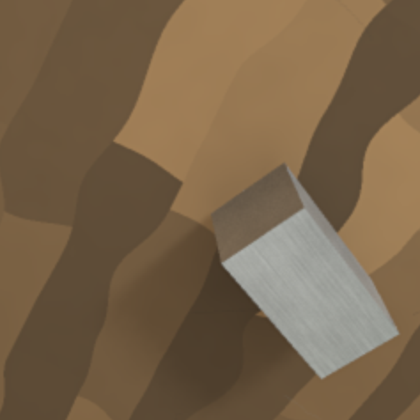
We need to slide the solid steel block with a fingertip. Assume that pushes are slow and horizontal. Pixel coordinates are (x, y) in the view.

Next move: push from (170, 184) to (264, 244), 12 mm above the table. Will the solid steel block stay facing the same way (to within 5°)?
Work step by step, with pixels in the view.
In the view, it goes mostly right.
The center of mass is at (303, 272). Projected to the push's height, it's at (300, 265).
The push's line passes through the center of mass.
Pushing right, through the center of mass, slides it with almost no turn.
Answer: Yes.
